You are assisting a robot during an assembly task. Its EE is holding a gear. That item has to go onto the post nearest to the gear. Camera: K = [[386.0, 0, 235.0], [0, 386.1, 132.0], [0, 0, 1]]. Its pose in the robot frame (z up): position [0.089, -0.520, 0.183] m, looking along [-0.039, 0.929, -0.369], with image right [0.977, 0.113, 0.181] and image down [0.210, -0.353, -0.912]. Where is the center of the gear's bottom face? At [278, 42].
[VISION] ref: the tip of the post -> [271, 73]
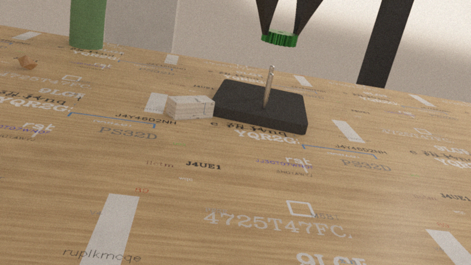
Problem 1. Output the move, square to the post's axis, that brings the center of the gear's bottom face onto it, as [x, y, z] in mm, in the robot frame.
[0.0, 0.0, 0.0]
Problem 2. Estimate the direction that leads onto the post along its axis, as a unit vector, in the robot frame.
[0.00, 0.00, -1.00]
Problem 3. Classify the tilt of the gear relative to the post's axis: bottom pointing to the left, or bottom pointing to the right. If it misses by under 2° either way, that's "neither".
neither
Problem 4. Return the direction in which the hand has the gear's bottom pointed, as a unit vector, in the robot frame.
[0.00, 0.00, -1.00]
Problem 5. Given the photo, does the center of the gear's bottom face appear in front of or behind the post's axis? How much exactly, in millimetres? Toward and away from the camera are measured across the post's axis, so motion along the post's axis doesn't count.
Unclear from this view: somewhere between 17 mm in front and 11 mm behind. I'd look again from closer, or from another side.
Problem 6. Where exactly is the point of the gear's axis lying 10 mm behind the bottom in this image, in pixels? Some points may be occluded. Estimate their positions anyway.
[279, 35]
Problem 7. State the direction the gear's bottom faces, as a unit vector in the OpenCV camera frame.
[-0.18, 0.91, 0.37]
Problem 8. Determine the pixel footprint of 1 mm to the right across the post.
0.7
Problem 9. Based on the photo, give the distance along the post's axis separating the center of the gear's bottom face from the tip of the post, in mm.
42
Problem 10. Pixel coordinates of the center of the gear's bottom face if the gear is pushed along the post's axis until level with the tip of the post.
[271, 73]
